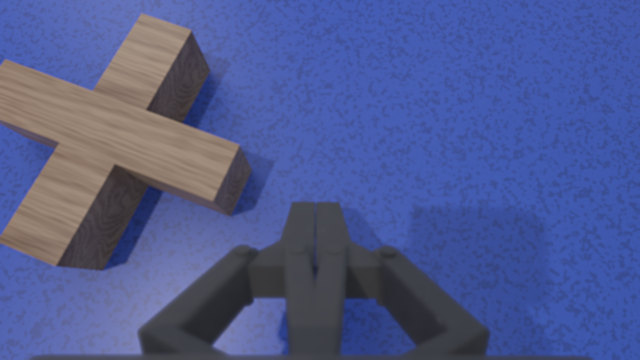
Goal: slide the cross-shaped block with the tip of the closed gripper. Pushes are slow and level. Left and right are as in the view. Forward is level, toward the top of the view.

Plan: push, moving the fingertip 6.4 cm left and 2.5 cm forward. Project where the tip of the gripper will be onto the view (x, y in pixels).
(155, 151)

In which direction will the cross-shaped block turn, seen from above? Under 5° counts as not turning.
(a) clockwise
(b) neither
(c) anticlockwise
b

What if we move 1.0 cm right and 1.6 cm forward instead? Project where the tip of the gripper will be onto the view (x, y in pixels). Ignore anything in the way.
(340, 174)
